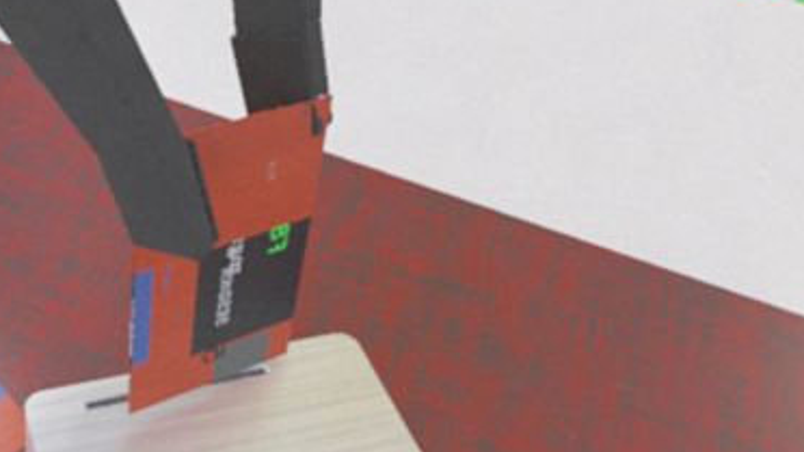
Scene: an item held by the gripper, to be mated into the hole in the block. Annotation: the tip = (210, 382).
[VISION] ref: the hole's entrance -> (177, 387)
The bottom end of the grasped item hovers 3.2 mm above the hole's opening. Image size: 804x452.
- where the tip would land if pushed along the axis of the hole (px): (208, 388)

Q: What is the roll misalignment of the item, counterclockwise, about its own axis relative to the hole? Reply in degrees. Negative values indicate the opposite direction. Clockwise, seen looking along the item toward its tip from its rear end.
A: +12

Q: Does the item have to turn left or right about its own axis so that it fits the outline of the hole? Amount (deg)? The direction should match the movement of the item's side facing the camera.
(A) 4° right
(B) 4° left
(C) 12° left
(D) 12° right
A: C

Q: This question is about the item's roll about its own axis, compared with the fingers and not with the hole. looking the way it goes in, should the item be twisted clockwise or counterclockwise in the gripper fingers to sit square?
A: counterclockwise

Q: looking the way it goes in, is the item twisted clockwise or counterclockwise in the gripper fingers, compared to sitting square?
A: clockwise
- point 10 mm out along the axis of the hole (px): (182, 368)
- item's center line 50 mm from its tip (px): (225, 243)
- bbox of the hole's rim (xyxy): [86, 366, 266, 408]
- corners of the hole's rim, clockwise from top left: (86, 402), (264, 366), (266, 372), (88, 408)

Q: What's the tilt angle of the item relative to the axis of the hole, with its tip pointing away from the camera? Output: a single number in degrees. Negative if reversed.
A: -11

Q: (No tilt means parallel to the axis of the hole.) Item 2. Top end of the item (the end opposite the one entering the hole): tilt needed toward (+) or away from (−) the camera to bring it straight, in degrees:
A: 11°
